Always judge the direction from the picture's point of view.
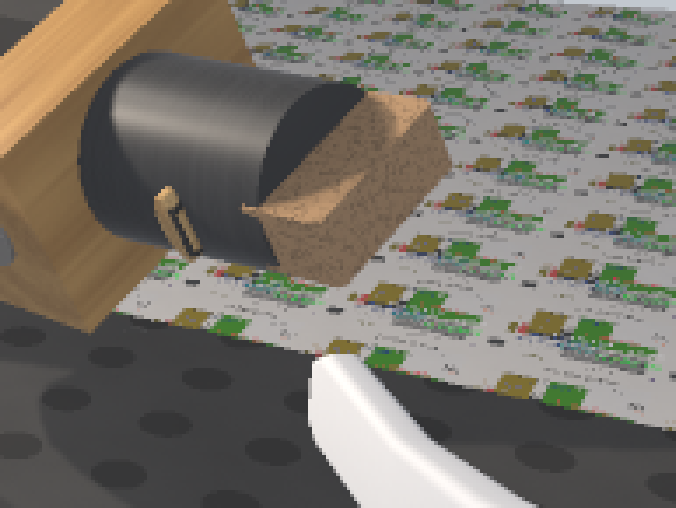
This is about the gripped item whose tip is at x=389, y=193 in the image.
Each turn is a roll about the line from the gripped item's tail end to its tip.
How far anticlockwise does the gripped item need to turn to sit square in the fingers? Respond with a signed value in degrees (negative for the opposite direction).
-19
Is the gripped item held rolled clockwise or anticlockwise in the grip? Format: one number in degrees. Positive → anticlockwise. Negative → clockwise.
19
